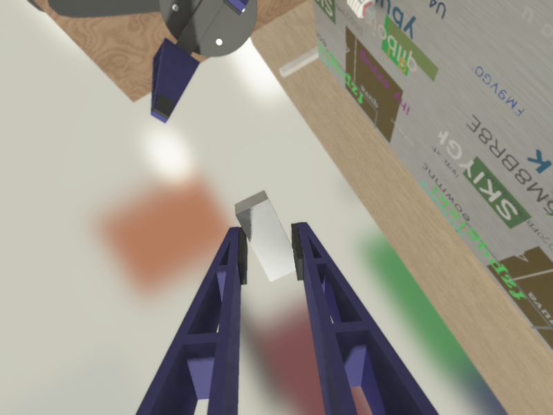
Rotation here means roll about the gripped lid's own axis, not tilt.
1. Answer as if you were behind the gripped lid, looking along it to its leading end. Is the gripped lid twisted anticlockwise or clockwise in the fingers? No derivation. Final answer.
Anticlockwise

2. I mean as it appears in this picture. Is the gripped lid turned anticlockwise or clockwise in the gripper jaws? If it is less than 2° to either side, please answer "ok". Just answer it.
Anticlockwise

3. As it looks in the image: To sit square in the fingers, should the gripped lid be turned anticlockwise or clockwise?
Clockwise

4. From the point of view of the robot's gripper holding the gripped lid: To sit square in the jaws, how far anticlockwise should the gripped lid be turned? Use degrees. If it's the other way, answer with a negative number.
-21

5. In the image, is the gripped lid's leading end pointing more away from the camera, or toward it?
Away
